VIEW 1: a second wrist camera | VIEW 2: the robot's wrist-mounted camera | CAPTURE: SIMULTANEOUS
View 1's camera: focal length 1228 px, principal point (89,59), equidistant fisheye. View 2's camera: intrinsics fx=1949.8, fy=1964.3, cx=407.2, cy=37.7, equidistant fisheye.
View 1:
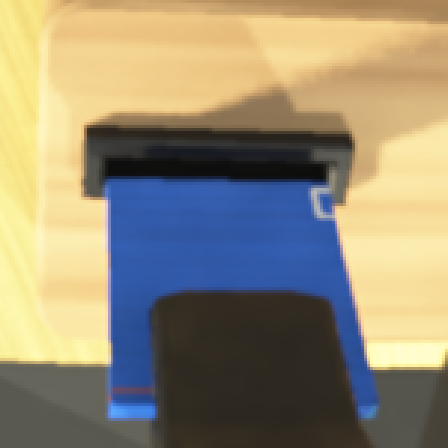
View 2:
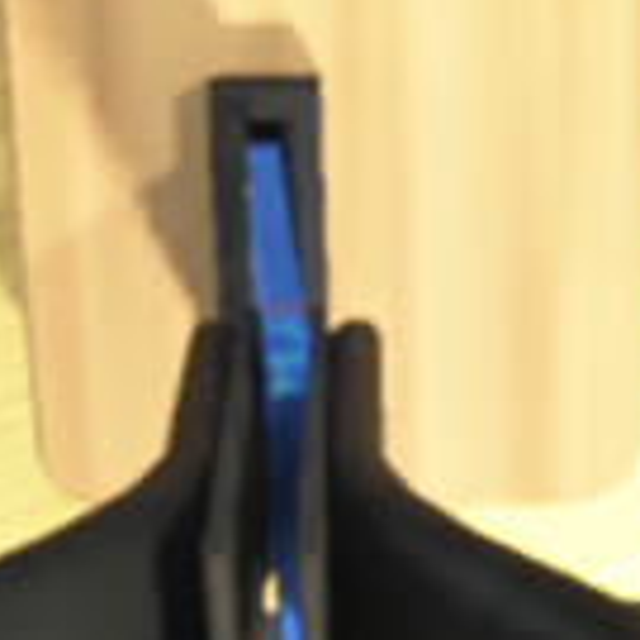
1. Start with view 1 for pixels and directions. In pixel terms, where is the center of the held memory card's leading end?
(217,187)
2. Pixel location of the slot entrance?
(218,175)
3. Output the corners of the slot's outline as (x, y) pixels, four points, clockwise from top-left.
(105,159), (331,166), (328,189), (104,183)
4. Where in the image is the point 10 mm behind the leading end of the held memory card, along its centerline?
(225,249)
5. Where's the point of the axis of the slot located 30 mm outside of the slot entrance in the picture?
(245,356)
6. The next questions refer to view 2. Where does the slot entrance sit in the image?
(271,290)
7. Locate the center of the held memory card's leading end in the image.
(269,309)
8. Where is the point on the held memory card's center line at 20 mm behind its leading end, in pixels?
(282,431)
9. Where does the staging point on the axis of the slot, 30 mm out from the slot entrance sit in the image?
(246,487)
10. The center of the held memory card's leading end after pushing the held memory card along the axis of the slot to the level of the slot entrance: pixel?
(270,295)
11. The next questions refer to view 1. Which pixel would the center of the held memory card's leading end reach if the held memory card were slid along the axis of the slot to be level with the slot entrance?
(215,174)
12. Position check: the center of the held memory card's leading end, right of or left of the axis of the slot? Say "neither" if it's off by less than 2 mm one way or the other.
neither
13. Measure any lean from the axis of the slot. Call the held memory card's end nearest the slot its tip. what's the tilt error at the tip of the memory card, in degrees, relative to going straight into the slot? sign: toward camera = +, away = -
+5°
